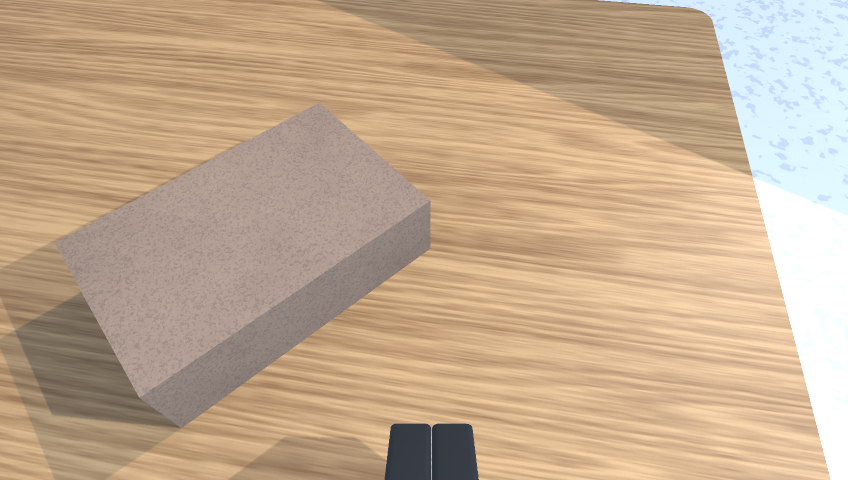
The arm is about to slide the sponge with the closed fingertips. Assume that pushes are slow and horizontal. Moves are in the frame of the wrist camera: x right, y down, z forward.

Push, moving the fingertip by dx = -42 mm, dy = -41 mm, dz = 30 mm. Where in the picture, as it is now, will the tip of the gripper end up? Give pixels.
[288, 278]

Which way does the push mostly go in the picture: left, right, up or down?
up

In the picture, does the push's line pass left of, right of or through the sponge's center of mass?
Through it

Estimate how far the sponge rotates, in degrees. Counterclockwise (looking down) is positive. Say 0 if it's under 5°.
0
